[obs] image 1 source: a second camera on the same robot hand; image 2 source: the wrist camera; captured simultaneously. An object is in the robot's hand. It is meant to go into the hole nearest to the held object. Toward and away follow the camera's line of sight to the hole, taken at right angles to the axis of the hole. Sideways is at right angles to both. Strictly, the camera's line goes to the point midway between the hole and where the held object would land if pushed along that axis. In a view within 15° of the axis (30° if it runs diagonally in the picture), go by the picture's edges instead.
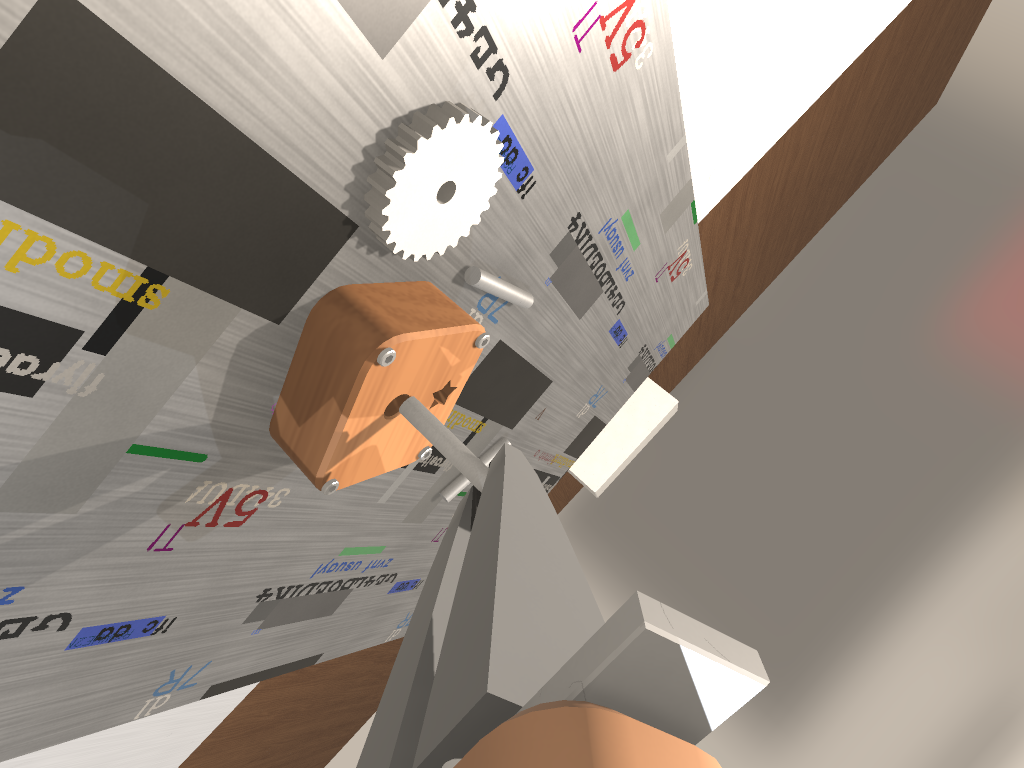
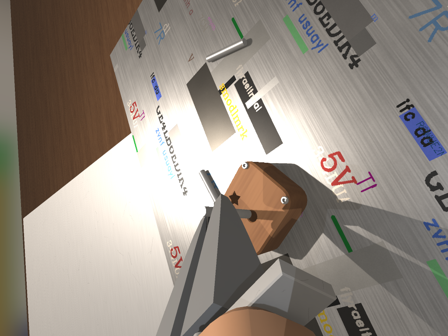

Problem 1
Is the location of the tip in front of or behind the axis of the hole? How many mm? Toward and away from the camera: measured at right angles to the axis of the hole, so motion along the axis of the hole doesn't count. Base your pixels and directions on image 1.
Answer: 2 mm behind
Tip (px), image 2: (248, 214)
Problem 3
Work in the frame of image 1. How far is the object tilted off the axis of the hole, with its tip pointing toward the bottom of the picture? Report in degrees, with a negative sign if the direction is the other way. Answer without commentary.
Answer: 0.0
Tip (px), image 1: (406, 404)
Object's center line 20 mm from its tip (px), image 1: (452, 449)
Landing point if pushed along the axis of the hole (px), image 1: (405, 403)
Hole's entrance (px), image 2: (251, 216)
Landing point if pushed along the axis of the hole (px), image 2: (248, 214)
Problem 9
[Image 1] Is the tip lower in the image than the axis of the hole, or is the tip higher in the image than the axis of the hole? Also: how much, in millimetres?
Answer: 3 mm higher
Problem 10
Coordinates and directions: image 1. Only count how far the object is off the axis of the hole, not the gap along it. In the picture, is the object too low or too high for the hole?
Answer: It's too high in the picture.
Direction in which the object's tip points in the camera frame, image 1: [-0.72, -0.65, 0.25]
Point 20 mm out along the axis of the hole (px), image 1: (441, 450)
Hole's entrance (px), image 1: (397, 406)
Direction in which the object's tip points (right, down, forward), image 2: [0.70, 0.15, 0.70]
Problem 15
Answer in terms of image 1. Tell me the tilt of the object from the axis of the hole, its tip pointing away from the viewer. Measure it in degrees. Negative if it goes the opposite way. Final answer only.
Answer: -7.5
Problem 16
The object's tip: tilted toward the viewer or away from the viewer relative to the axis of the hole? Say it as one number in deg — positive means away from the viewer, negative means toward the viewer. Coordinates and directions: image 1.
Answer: -7.5
